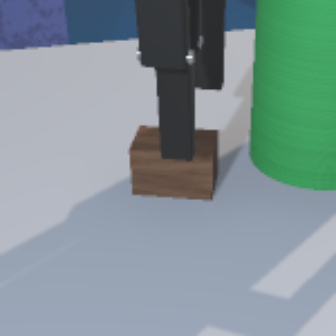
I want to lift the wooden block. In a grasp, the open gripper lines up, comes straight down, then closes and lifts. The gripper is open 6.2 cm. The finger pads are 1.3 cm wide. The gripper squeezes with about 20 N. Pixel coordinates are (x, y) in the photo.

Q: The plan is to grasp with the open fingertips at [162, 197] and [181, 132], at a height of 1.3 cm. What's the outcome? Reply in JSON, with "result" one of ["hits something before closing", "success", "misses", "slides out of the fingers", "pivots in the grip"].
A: {"result": "success"}
